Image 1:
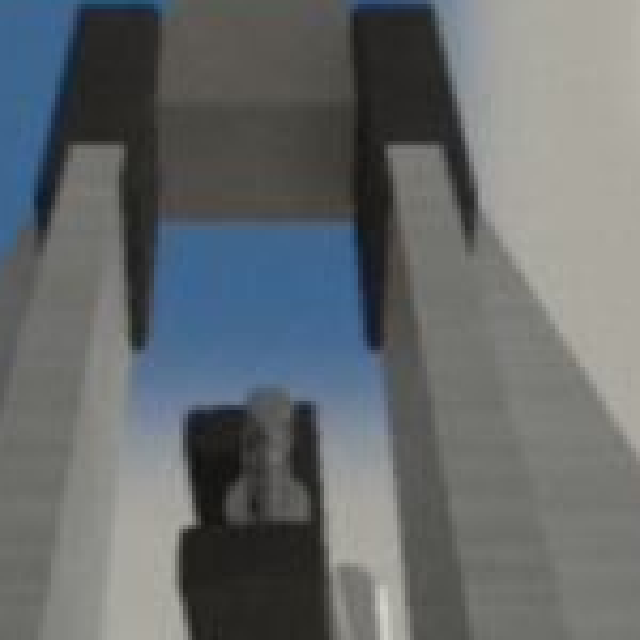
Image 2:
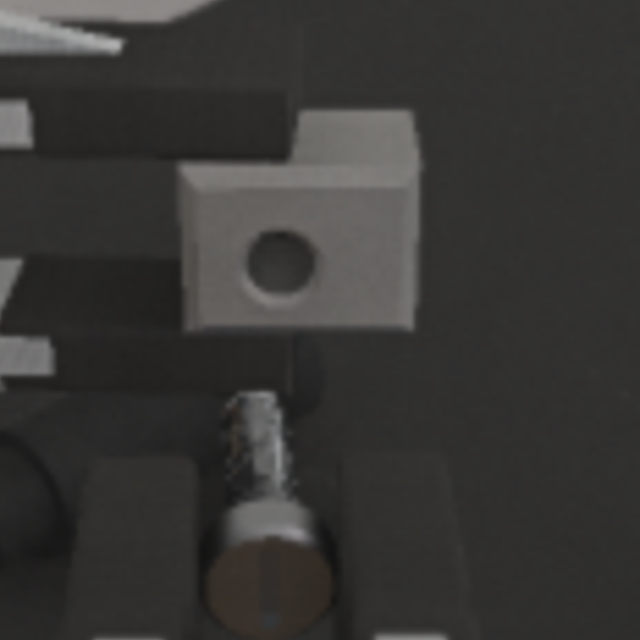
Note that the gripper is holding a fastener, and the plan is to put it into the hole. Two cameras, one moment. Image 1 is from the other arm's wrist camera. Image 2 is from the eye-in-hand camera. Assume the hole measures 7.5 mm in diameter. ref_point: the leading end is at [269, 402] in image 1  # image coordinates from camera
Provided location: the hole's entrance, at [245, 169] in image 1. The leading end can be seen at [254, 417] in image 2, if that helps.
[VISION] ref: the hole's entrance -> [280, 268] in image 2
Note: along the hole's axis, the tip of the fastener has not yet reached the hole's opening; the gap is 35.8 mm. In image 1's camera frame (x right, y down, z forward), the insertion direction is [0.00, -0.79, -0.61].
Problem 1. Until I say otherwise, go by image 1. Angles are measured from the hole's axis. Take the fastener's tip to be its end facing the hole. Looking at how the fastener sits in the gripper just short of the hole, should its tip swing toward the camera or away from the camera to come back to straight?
Its tip should swing 3° away from the camera.
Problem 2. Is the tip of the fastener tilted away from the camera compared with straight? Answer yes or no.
no
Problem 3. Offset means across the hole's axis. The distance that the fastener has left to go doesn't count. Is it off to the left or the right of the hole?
right
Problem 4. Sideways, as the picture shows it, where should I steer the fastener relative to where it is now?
Further left
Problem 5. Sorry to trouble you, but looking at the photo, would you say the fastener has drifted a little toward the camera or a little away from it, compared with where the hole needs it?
toward
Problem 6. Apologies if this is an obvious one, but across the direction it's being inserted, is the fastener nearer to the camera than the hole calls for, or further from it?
nearer
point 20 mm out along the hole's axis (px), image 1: [246, 297]
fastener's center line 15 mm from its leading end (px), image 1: [268, 473]
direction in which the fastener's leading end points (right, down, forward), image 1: [0.00, -0.76, -0.65]
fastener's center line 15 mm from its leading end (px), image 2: [262, 508]
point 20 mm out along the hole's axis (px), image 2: [282, 358]
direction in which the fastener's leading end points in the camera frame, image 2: [-0.06, -0.59, 0.81]
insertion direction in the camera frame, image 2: [-0.01, -0.59, 0.81]
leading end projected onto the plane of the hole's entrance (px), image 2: [254, 245]
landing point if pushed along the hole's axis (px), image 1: [270, 185]
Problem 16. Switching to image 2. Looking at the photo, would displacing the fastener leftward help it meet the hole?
No
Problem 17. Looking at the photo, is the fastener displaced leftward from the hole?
Yes
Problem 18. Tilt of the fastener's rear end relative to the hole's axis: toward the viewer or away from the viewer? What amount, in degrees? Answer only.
0°
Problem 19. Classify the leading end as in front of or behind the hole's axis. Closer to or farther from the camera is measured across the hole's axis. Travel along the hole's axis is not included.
in front
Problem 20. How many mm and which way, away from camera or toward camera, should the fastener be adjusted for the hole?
2.8 mm away from the camera.
